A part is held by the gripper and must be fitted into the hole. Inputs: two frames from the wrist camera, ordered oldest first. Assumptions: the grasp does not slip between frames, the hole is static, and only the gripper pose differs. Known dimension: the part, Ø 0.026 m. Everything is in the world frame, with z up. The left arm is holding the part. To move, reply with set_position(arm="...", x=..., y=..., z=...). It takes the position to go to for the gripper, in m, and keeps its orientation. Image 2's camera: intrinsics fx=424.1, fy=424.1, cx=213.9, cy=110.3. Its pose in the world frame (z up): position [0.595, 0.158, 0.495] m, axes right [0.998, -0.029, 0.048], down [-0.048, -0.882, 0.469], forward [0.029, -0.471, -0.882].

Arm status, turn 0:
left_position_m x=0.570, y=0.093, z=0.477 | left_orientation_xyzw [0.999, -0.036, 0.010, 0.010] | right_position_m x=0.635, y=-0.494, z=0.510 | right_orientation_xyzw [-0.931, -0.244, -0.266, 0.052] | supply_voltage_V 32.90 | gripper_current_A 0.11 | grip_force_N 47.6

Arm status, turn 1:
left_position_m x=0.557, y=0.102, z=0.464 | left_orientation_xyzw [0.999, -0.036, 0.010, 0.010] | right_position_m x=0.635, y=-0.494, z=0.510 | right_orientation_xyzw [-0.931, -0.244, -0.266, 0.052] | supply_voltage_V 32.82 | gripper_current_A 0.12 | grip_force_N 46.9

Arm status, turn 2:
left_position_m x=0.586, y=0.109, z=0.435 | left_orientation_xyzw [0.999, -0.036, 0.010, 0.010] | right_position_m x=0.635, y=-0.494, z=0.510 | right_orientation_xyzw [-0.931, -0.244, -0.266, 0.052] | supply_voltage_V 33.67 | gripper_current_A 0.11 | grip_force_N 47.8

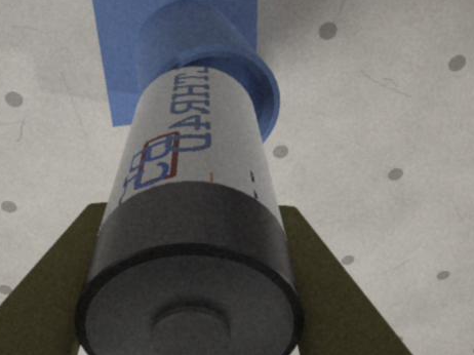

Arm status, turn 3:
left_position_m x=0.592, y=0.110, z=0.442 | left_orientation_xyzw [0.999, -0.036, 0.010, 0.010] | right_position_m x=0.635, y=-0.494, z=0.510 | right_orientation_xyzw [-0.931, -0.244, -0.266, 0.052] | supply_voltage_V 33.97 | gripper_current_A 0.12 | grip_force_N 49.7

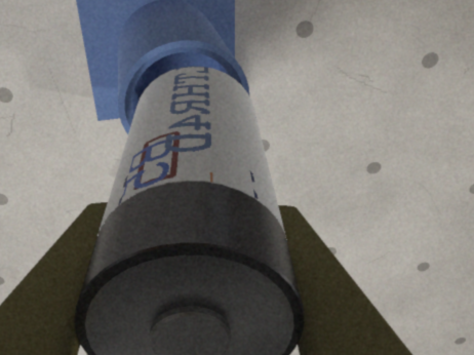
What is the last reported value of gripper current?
0.12 A
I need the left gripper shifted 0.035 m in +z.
set_position(arm="left", x=0.592, y=0.110, z=0.477)
